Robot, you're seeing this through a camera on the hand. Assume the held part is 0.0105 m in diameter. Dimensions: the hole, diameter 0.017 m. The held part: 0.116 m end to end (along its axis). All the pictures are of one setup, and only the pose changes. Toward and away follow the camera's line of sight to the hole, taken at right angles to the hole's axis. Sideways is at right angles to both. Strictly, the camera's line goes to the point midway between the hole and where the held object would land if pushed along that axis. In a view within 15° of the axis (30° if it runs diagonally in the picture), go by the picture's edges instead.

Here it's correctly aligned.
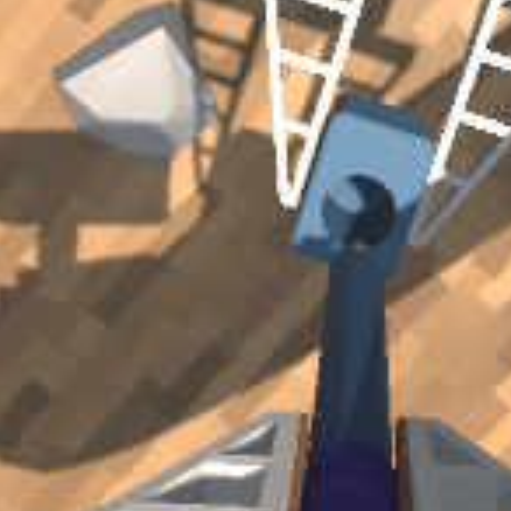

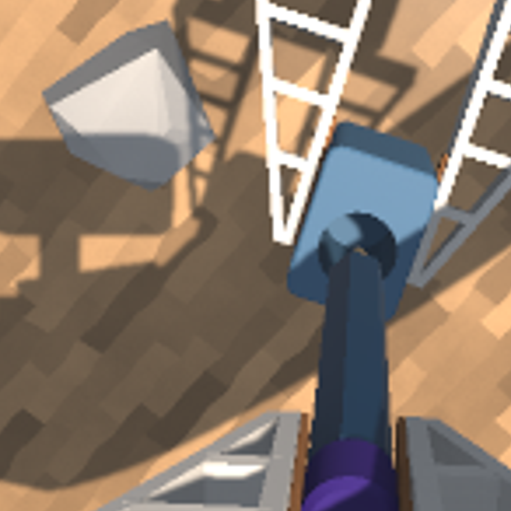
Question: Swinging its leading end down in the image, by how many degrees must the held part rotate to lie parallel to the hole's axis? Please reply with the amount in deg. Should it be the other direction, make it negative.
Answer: -0.1
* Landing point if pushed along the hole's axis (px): (358, 236)

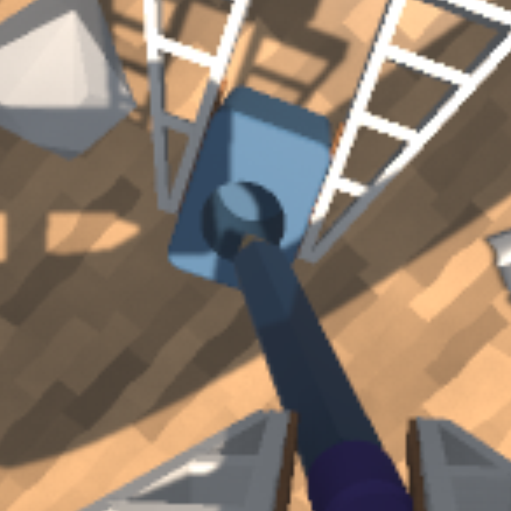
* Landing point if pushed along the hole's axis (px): (247, 234)

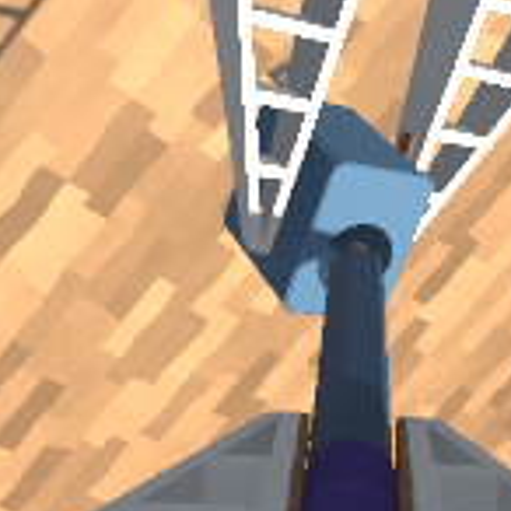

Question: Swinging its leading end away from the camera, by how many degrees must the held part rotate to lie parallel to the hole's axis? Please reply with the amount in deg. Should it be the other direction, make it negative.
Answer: -28.8
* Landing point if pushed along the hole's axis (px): (357, 242)

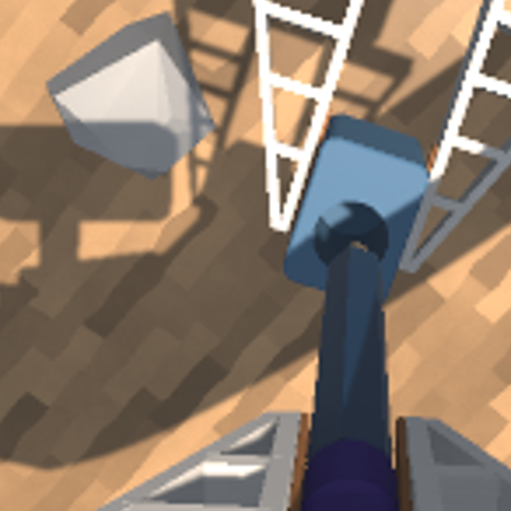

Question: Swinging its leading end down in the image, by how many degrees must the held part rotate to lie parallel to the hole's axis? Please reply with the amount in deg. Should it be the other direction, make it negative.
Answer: 0.0
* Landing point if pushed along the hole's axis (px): (357, 217)
